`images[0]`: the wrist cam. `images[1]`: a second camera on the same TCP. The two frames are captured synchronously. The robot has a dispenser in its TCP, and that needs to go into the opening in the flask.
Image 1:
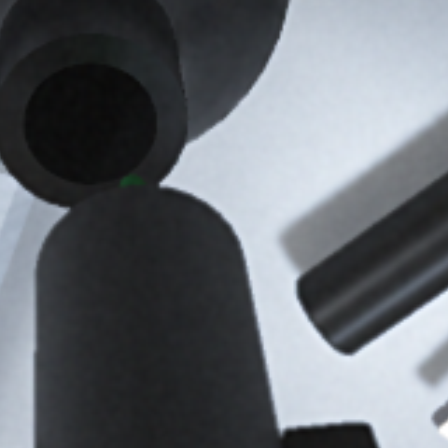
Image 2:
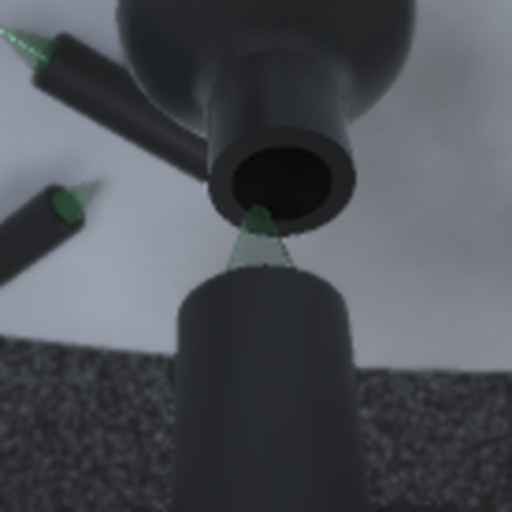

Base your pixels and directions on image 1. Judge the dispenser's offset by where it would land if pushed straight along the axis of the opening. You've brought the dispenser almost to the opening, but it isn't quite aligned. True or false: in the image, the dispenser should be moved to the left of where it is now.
True

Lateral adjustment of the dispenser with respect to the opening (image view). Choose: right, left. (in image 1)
Left

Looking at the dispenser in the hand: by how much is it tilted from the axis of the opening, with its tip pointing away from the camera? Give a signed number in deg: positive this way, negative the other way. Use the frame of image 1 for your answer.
0

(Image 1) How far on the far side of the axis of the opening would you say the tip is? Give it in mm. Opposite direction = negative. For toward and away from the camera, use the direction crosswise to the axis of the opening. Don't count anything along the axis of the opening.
2.6

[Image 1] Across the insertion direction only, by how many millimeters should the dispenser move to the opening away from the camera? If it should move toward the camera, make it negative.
-2.6 mm
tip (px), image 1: (132, 185)
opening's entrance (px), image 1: (90, 124)
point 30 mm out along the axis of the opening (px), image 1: (99, 294)
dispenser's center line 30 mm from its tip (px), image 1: (150, 374)
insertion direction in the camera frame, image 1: [-0.04, -0.52, 0.86]
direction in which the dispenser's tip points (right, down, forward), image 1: [-0.04, -0.52, 0.86]
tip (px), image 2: (257, 212)
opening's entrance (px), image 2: (282, 184)
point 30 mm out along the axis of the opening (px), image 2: (298, 388)
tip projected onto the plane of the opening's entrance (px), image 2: (255, 168)
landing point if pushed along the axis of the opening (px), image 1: (128, 147)

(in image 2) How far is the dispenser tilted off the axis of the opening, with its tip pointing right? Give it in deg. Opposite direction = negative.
0
